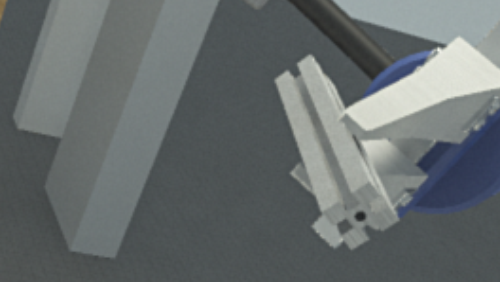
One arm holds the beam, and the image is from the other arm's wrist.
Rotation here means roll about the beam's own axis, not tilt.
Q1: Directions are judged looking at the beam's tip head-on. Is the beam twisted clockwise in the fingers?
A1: Yes

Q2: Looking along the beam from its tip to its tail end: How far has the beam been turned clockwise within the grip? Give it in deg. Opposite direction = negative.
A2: 17

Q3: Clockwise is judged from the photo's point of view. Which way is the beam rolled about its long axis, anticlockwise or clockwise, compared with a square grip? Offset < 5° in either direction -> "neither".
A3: Clockwise
